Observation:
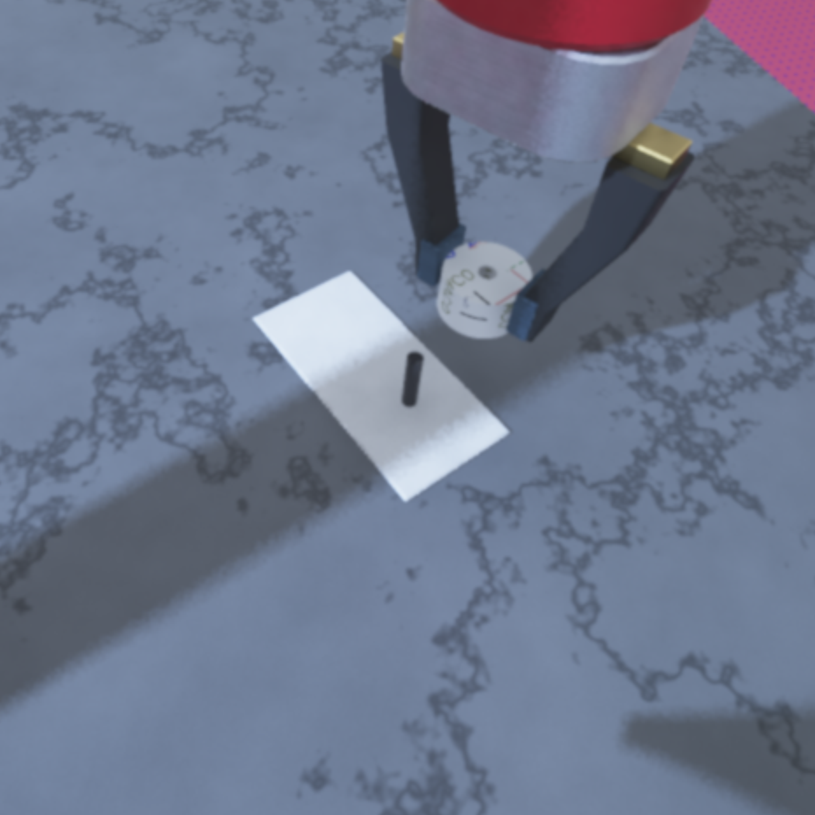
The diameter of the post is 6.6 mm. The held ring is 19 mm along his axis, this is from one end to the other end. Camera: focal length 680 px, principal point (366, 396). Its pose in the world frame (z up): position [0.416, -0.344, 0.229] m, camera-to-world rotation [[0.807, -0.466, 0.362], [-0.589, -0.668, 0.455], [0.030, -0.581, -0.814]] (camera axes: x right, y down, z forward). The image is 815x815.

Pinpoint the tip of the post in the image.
(415, 356)

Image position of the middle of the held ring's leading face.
(479, 306)

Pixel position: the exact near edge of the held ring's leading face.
(474, 338)

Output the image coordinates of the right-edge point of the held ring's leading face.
(521, 314)

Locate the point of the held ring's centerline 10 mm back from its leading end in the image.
(483, 288)

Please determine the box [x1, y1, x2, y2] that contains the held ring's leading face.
[437, 277, 520, 338]

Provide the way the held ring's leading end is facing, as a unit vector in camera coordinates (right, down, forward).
[-0.03, 0.58, 0.81]

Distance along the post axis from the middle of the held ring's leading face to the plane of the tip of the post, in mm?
1 mm

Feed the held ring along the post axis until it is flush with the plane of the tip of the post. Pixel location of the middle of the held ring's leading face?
(478, 308)

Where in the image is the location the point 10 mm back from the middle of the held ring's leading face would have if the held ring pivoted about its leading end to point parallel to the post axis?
(483, 288)

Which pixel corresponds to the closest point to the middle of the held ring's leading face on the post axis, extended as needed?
(415, 354)

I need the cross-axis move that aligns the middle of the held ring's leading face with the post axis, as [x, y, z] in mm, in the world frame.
[-35.7, -4.7, 0.0]

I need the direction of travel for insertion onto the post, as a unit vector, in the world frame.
[0.00, 0.00, -1.00]

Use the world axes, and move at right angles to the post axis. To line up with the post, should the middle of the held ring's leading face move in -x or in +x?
-x

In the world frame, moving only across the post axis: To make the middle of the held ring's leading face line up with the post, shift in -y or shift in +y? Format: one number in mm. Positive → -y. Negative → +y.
5

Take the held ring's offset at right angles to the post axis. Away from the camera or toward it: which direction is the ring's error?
Away from the camera.

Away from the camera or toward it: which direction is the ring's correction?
Toward the camera.
